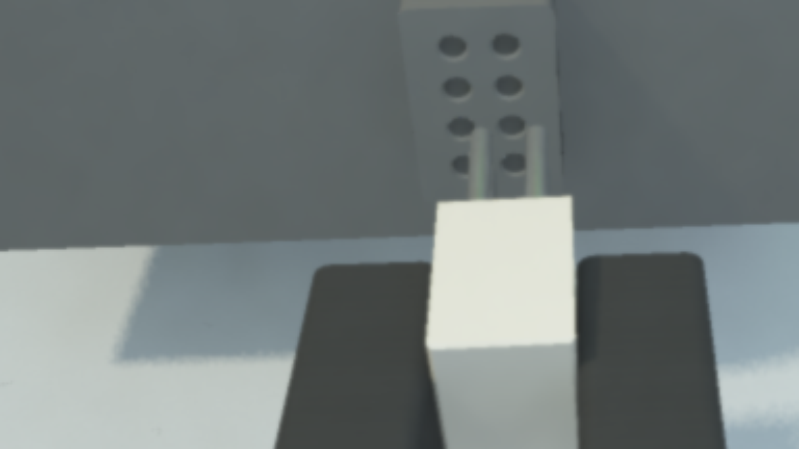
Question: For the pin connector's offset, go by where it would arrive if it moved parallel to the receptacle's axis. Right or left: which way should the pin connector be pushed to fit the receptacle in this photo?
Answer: It should be pushed to the left.

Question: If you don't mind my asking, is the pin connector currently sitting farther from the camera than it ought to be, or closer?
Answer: farther

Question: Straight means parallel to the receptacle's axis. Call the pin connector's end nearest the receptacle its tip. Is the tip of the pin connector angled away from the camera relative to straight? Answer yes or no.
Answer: no

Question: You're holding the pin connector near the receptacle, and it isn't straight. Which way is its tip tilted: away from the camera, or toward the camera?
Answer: toward

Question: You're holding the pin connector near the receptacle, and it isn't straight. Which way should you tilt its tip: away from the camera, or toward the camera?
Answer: away
